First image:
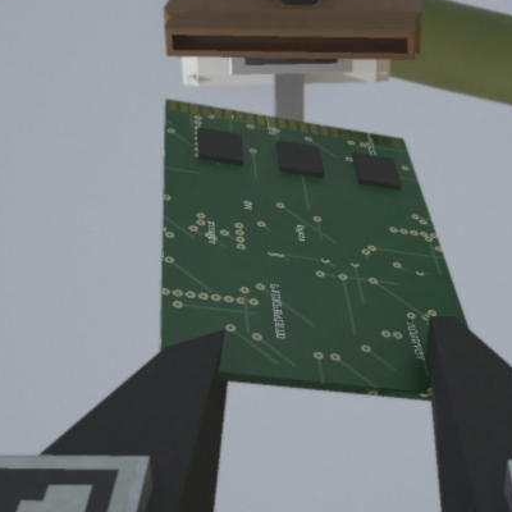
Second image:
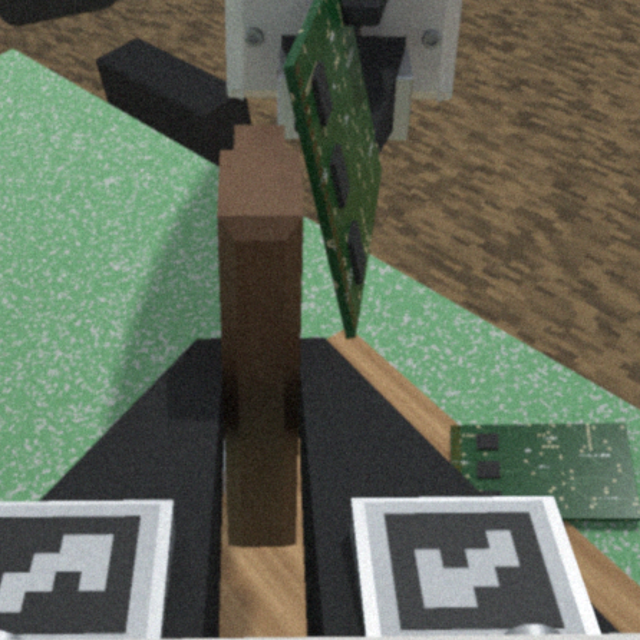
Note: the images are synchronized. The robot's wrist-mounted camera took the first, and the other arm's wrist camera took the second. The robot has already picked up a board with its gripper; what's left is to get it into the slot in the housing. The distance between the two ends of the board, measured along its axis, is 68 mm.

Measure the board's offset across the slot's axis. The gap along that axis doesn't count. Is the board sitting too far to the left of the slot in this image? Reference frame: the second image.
No
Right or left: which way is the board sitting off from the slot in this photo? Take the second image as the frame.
right
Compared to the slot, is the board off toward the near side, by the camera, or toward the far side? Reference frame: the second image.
Toward the far side, 1 mm.
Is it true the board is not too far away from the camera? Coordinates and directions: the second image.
No
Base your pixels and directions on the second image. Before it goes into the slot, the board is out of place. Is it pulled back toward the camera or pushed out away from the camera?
Pushed out
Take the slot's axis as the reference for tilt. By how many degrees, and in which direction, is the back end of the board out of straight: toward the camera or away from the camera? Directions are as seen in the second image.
9.0°, away from the camera
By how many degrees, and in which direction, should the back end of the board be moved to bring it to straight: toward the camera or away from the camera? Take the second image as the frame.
9.0°, toward the camera
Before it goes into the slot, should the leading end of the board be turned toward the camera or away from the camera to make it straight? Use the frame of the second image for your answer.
away
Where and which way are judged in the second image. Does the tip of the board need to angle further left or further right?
Further right
